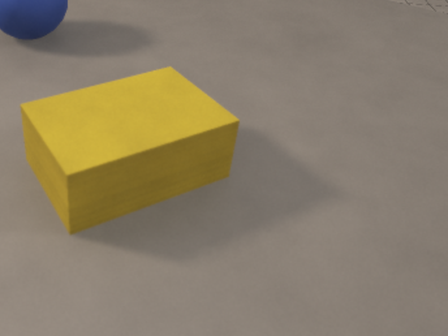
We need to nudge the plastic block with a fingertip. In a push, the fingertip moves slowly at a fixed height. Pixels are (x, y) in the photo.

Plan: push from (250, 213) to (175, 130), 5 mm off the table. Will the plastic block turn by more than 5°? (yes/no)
yes
